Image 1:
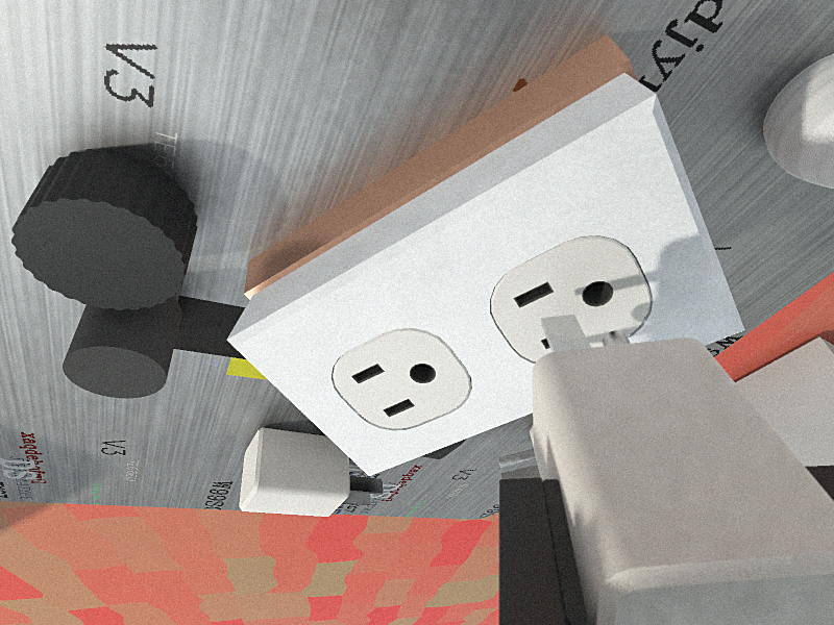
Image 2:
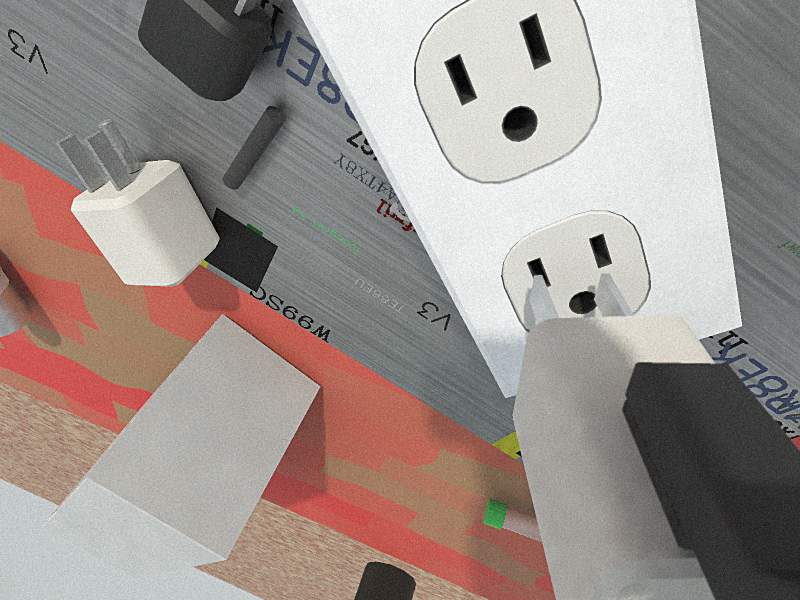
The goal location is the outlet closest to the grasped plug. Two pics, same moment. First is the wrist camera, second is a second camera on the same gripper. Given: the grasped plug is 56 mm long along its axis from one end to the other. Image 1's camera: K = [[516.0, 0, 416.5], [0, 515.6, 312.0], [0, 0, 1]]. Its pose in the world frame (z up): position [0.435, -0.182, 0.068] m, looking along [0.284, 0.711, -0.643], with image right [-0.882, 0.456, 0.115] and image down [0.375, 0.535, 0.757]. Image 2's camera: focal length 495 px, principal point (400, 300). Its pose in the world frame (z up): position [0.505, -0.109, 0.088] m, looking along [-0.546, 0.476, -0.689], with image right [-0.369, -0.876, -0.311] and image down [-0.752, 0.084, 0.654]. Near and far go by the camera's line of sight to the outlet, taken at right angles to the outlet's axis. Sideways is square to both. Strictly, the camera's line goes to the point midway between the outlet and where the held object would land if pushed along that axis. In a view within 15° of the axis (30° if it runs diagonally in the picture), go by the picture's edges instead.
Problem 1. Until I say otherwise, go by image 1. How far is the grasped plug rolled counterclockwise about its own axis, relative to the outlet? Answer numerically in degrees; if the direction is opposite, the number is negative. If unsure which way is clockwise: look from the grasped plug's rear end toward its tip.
-25.4
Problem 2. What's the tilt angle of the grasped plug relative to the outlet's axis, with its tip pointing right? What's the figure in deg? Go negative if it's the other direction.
-4.3
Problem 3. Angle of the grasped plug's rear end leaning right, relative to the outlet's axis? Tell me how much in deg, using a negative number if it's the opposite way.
+4.3
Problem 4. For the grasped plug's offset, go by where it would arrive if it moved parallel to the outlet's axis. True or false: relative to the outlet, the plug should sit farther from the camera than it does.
False
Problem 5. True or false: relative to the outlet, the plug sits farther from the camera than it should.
True
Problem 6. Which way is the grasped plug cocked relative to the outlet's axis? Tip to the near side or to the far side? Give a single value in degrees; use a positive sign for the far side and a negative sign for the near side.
+1.9
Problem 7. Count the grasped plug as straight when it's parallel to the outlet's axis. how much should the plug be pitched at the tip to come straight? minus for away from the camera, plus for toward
+1.9°
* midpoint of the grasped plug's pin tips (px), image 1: (583, 342)
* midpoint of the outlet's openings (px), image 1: (570, 306)
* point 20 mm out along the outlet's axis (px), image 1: (591, 370)
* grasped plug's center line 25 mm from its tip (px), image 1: (627, 432)
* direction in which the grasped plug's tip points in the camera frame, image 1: [0.00, -0.52, 0.86]
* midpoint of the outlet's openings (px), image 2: (576, 282)
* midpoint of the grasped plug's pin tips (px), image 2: (563, 306)
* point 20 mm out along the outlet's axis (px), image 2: (604, 343)
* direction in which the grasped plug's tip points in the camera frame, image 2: [-0.02, -0.62, 0.78]
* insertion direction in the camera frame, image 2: [0.04, -0.58, 0.82]
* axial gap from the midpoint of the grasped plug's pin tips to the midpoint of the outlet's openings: 7.0 mm
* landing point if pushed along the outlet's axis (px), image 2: (555, 287)
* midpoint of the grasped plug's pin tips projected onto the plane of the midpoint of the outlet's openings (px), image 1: (576, 321)
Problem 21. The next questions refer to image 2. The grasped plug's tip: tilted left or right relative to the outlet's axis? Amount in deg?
1.0° left
